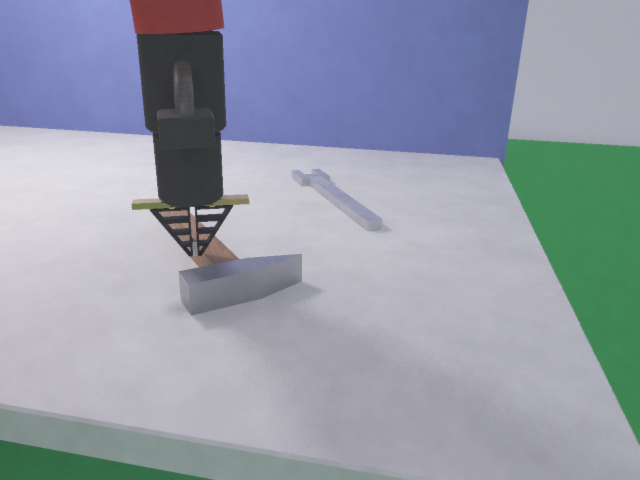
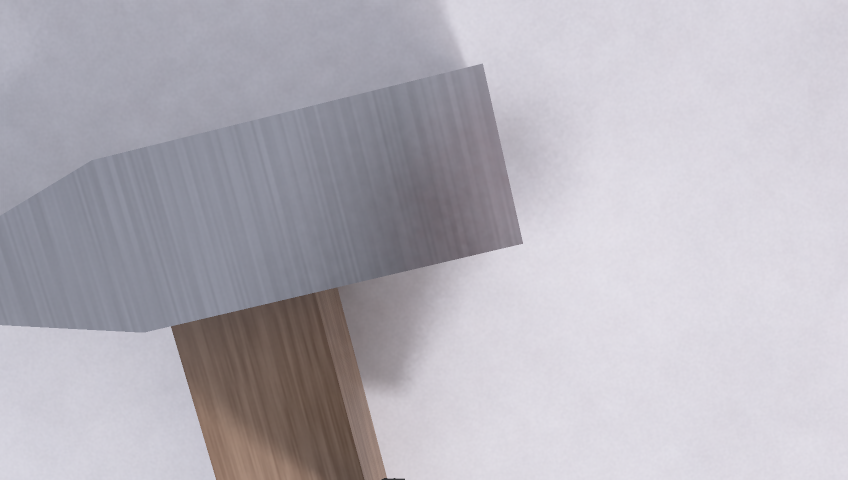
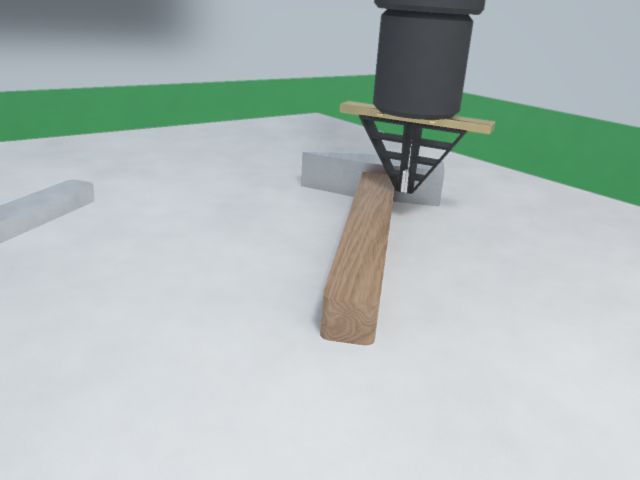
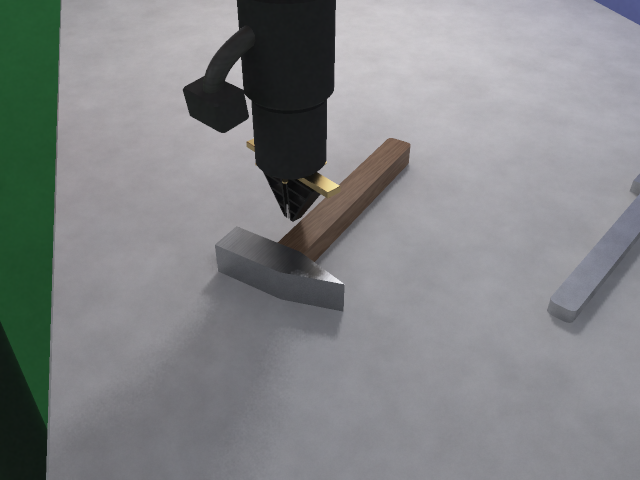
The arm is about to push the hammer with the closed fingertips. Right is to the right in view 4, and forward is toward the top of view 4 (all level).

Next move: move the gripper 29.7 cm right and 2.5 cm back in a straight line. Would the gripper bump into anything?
No.
